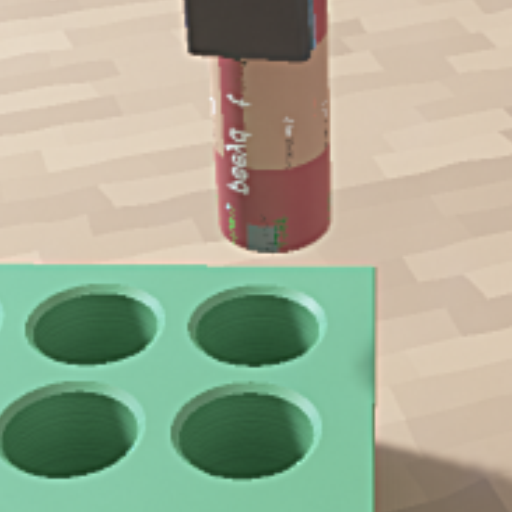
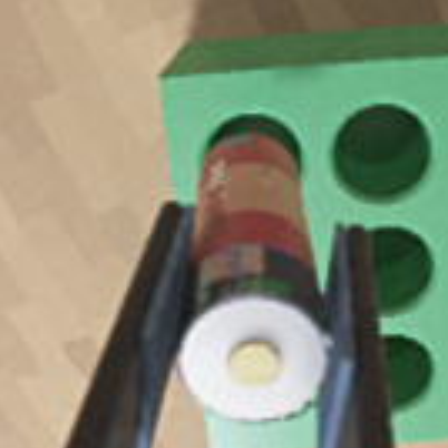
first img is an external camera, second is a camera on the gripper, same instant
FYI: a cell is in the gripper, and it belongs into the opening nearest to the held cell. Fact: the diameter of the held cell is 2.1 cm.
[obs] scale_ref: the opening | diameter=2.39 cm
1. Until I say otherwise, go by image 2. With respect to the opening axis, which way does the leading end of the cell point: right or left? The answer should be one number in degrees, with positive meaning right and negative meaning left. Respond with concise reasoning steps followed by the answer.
Leading end at [248, 181]
50 mm back along its center line: [251, 292]
If it were straight, that would be at [226, 291]
The difference has a component of 25.0 px right
At about 6.52 px/mm, that's 25.0 / 6.52 = 3.8 mm
Its back end leans asin(3.8 / 50) = 4° that way, so its leading end points left
Answer: -4

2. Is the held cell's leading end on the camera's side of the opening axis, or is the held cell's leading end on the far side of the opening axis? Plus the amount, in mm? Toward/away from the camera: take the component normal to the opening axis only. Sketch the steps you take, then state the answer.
Image 2: leading end at [248, 181], opening at [253, 162]
Image 1: leading end at [275, 220], opening at [257, 324]
Let g be the gap along the axis, d the offset away from image 2's camera, and s the offset to the right in image 2
s ≈ -0.3 mm
In image 2 it looks 4.1 mm out along the axis: 0.32 g + 0.95 d = 4.1
In image 1 it looks 19.0 mm out along the axis: 0.81 g + 0.2 d - 0.55 s = 19.0
Solving: g = 24.2 mm, d = -3.8 mm
Answer: camera's side, 3.8 mm
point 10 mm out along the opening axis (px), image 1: [256, 281]
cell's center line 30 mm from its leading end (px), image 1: [269, 84]
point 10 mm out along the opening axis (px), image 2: [250, 176]
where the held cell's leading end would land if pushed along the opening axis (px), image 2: [255, 146]
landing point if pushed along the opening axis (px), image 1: [277, 326]
